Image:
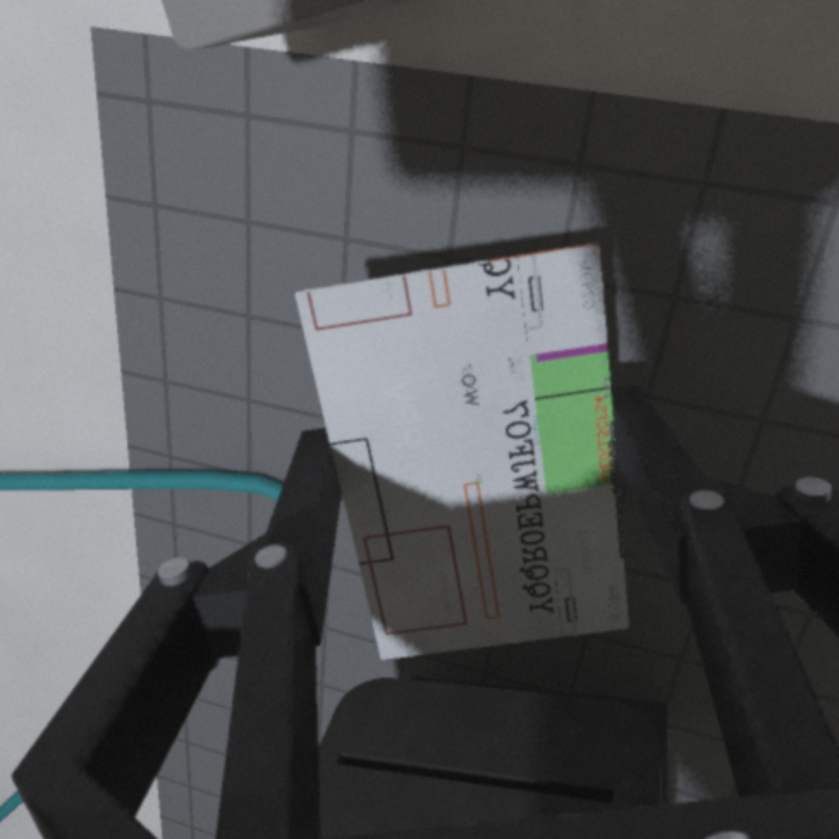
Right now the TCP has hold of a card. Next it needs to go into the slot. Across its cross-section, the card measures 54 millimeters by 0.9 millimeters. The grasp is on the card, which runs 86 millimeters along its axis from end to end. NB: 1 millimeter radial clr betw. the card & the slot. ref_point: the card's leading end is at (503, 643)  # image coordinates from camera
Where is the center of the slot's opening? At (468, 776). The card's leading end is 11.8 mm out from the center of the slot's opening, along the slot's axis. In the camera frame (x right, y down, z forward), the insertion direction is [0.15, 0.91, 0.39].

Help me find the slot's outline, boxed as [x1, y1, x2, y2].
[335, 752, 613, 803]

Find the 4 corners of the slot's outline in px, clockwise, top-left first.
(340, 752), (613, 789), (613, 803), (335, 764)

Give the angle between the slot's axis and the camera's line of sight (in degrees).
39°

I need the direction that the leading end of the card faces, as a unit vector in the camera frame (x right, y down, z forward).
[0.17, 0.91, 0.39]

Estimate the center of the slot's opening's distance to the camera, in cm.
18.0 cm

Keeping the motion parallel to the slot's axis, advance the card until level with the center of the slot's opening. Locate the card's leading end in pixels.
(509, 683)

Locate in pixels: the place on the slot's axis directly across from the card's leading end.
(460, 733)

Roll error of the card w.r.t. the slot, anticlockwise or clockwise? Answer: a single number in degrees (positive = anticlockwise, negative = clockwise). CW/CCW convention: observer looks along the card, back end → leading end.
15

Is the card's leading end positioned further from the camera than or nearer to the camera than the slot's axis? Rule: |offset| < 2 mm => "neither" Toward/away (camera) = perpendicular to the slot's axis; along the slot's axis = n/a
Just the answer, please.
further

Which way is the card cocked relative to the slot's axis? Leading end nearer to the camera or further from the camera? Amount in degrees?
nearer, 1°

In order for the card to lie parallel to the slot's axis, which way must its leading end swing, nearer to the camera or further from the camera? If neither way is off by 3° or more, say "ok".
ok

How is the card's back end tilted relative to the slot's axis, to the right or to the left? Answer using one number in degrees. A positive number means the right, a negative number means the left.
-1

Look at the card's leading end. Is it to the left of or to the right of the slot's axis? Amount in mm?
right, 11 mm

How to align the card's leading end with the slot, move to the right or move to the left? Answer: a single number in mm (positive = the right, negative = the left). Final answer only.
-11
